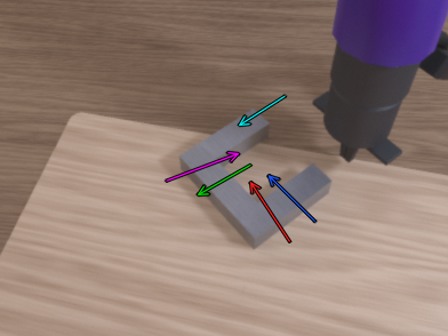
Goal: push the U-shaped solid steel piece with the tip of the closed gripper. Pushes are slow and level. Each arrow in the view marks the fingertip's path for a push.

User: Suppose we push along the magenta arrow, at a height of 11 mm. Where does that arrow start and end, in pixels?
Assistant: From (166, 180) to (238, 153)

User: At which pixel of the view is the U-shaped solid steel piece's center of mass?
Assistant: (246, 179)

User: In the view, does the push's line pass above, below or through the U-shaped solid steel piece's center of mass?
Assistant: Above it

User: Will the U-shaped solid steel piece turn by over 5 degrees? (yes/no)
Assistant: yes
